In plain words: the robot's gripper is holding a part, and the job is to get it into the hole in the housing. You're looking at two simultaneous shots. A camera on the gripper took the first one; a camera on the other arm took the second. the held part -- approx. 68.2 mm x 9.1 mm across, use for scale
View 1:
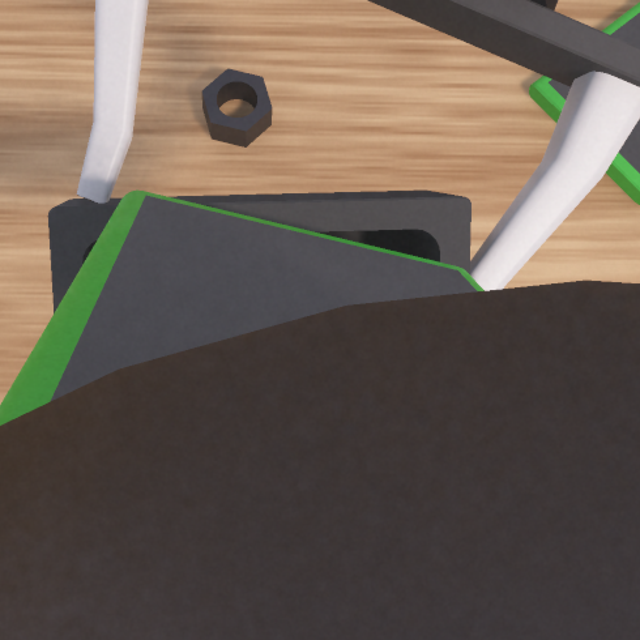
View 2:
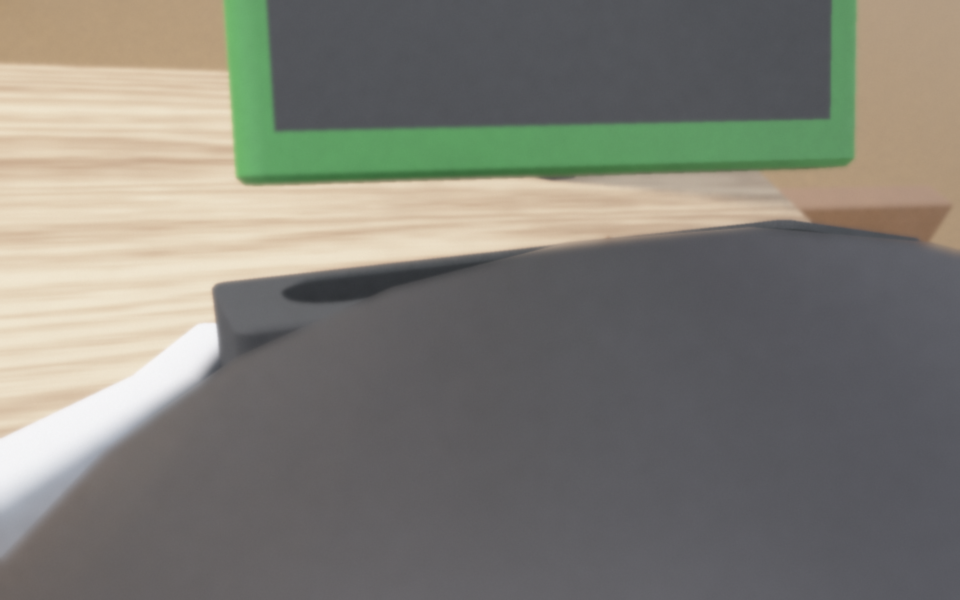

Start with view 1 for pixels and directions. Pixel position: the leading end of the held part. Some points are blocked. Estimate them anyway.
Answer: [295, 251]
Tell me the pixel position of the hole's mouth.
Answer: [262, 264]
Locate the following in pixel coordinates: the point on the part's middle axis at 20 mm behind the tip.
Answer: [303, 275]
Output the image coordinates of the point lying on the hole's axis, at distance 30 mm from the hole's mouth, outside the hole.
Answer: [276, 282]
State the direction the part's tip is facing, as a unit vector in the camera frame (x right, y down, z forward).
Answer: [-0.01, -0.33, 0.94]
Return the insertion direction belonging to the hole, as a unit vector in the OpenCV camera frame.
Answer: [-0.06, -0.22, 0.97]
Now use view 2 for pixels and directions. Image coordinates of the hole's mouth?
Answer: [585, 259]
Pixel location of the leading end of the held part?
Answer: [556, 175]
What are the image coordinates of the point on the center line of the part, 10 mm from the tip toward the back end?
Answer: [554, 83]
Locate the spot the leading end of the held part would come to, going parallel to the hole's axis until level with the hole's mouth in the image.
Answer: [558, 269]
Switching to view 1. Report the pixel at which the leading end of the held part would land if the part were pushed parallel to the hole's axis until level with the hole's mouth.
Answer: [290, 246]
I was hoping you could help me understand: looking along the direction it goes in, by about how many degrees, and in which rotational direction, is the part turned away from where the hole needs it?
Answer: 14.7° clockwise
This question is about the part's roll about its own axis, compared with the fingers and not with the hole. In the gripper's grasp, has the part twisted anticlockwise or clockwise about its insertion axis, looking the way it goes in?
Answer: Clockwise
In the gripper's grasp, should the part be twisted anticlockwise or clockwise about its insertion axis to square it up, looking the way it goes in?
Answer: Anticlockwise
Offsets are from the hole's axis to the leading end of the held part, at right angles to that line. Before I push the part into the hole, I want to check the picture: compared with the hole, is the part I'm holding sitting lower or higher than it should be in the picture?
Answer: higher
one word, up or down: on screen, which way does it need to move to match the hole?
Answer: down
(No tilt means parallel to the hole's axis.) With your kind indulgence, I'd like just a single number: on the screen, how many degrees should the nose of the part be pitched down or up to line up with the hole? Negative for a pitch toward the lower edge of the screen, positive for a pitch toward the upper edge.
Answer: -6.2°
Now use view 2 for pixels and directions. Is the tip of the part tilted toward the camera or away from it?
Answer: toward
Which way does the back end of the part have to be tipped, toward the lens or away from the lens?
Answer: Toward the lens
